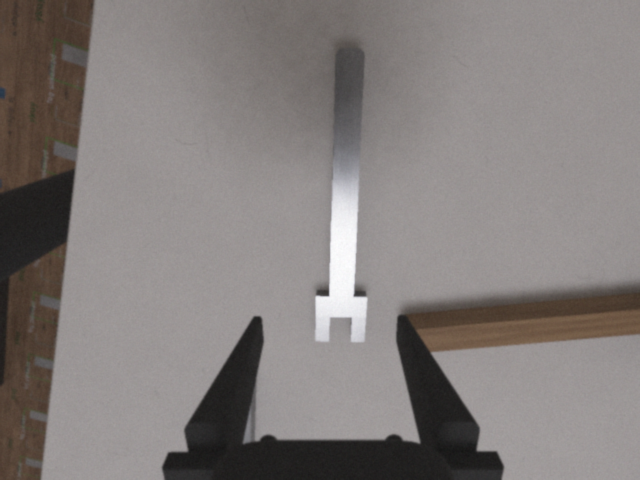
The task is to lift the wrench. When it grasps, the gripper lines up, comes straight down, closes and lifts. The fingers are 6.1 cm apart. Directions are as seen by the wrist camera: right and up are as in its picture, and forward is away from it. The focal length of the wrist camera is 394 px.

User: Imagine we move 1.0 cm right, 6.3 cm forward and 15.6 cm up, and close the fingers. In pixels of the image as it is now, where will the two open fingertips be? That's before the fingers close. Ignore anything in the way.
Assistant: (293, 54) and (392, 51)

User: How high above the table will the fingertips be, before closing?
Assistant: 0.5 cm

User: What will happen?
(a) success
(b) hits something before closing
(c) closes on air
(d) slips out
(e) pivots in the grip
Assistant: e

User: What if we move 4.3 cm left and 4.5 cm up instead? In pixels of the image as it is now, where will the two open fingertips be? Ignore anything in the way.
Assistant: (169, 231) and (301, 229)

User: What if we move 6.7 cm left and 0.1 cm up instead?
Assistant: (118, 327) and (250, 326)

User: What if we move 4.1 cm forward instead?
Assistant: (273, 312) and (382, 311)

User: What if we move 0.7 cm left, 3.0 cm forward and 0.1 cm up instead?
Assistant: (258, 315) and (373, 314)

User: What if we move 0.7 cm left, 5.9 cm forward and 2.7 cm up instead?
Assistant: (266, 262) and (366, 261)

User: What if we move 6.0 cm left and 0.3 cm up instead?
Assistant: (132, 322) and (265, 320)

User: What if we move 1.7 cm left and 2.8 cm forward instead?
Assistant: (239, 317) and (354, 315)
